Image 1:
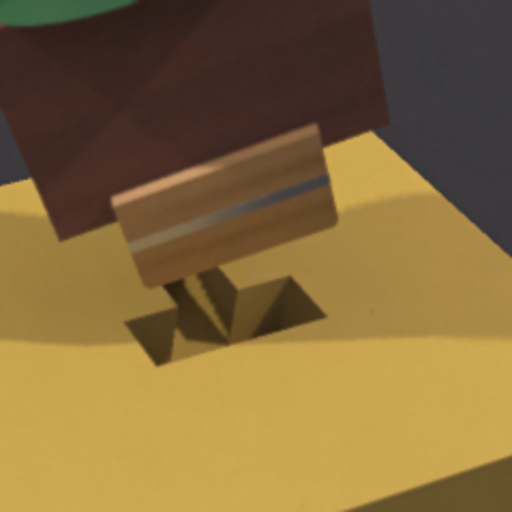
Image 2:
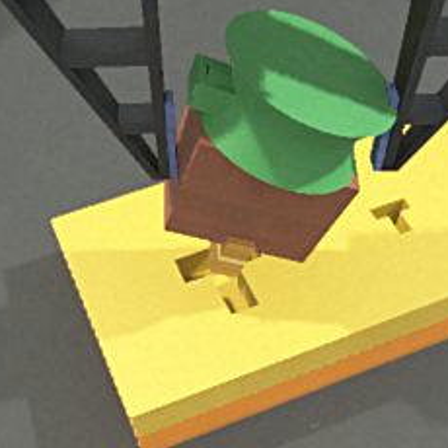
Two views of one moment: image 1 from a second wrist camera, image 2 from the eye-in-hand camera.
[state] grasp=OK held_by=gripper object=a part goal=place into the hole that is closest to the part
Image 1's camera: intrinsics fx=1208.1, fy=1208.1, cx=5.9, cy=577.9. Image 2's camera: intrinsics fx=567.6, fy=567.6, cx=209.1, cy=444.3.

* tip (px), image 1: (227, 205)
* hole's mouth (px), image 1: (197, 285)
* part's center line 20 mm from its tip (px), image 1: (178, 43)
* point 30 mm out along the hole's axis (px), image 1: (232, 42)
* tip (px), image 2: (221, 241)
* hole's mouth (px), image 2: (228, 277)
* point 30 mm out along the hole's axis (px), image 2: (229, 187)
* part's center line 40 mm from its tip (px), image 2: (300, 100)
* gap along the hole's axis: 12.0 mm
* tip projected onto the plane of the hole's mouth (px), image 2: (221, 273)
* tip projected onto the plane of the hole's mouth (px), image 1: (213, 291)

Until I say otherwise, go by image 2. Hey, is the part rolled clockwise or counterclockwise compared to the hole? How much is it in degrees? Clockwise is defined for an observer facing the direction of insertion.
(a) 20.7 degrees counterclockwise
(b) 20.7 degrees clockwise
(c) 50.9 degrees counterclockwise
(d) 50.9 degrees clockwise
b

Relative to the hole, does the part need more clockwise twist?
No.

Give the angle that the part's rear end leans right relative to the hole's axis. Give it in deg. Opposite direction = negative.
+21.6

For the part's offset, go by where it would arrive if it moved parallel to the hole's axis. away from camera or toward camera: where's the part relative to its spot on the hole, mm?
away from camera, 1.2 mm
